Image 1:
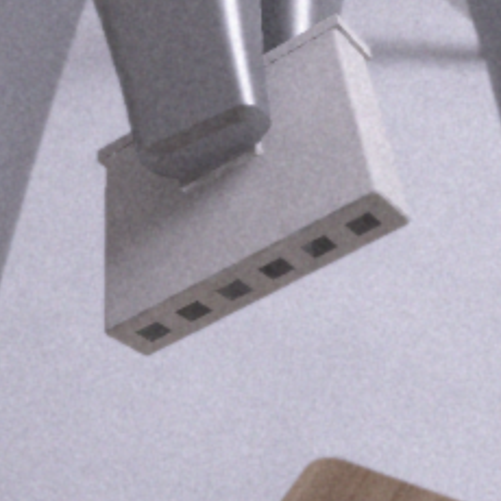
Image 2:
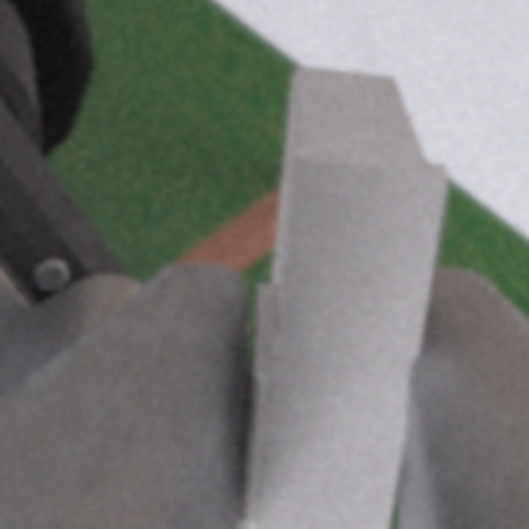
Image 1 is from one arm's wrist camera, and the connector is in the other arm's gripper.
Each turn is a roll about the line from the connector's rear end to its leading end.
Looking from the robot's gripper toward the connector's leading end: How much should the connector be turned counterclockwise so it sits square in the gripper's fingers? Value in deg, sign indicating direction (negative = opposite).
6
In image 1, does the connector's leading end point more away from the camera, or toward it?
Toward
